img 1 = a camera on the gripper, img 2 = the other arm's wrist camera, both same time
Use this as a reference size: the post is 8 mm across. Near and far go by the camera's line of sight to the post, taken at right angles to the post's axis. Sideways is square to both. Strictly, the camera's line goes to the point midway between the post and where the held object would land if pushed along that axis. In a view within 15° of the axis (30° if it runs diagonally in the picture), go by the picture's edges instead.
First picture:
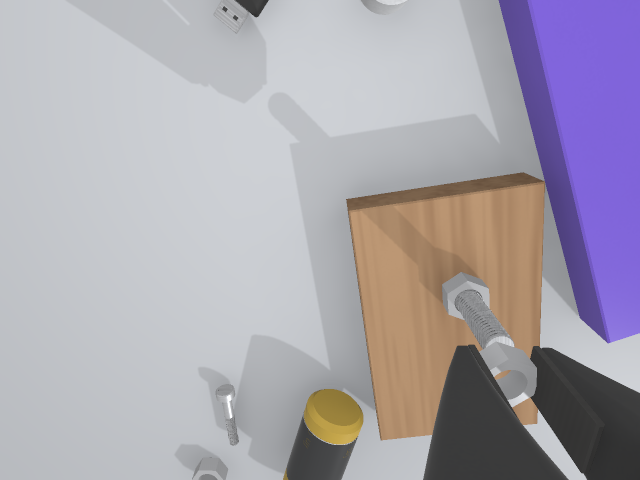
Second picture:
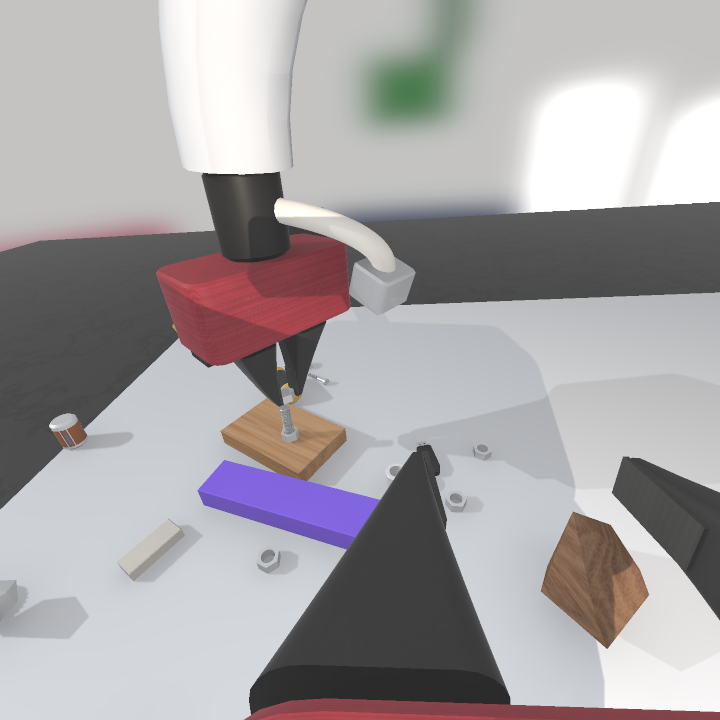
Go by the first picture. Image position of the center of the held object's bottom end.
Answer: (495, 365)
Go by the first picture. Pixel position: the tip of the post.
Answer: (499, 348)
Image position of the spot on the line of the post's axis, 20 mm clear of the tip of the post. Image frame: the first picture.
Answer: (537, 404)
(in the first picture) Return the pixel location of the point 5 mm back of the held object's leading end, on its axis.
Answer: (504, 379)
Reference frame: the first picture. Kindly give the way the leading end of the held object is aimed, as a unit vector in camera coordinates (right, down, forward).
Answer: [-0.02, -0.37, 0.93]
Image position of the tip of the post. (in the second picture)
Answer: (284, 407)
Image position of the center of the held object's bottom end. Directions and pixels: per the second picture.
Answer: (286, 398)
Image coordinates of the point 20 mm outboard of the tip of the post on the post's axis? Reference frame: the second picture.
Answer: (279, 387)
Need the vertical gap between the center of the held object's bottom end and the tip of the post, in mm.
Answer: 6.5
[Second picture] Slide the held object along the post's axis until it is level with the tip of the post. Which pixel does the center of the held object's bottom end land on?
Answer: (287, 405)
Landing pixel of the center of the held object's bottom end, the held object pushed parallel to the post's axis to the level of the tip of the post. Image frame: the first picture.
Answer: (485, 349)
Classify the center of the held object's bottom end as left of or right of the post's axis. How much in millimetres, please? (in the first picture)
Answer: 3.2 mm left
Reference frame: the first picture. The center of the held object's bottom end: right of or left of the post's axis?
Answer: Left
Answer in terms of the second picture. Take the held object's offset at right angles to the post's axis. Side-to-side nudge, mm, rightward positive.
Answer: -2.9 mm
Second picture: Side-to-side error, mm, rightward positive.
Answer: 2.9 mm
